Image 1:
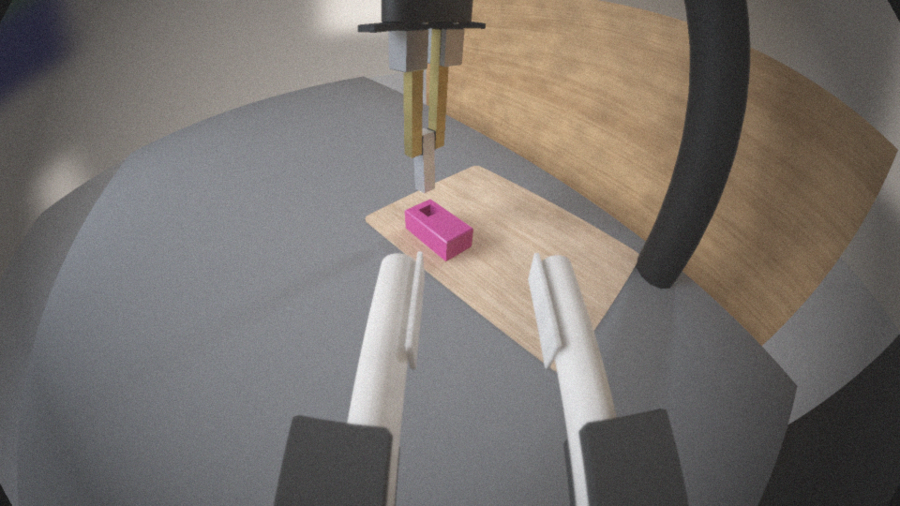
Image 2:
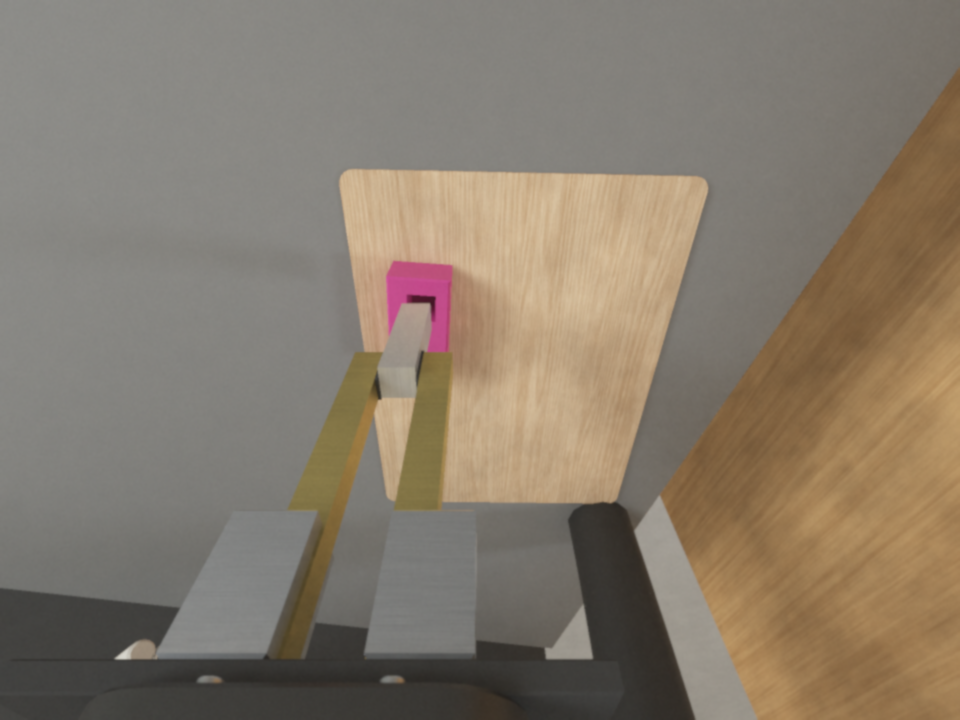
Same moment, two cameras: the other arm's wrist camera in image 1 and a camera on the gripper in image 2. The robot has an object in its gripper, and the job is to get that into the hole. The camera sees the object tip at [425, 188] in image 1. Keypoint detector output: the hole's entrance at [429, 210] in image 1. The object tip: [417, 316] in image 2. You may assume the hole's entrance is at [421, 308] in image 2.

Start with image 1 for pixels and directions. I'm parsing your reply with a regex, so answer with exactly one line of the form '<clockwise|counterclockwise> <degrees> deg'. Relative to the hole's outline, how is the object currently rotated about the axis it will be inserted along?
counterclockwise 4 deg
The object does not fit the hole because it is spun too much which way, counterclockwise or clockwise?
counterclockwise
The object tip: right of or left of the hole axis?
Left
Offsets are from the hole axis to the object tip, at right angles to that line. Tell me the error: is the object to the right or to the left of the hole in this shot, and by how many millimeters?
To the left, 4.1 millimeters
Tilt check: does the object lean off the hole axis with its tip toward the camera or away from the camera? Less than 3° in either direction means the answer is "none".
none
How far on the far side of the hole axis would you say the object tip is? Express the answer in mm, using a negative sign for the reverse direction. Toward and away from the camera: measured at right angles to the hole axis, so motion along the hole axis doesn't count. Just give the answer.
6.1
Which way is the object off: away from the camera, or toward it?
away
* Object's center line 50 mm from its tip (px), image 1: [423, 144]
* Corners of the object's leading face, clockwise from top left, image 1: [415, 188], [425, 183], [435, 188], [424, 193]
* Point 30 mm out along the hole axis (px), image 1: [429, 186]
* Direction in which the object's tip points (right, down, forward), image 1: [-0.01, 0.75, 0.66]
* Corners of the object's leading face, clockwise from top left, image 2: [401, 303], [430, 303], [431, 328], [404, 329]
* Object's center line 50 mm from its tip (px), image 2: [402, 365]
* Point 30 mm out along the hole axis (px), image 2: [414, 333]
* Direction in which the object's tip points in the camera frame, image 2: [-0.01, -0.51, 0.86]
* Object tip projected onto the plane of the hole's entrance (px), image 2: [422, 297]
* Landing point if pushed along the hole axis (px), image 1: [425, 207]
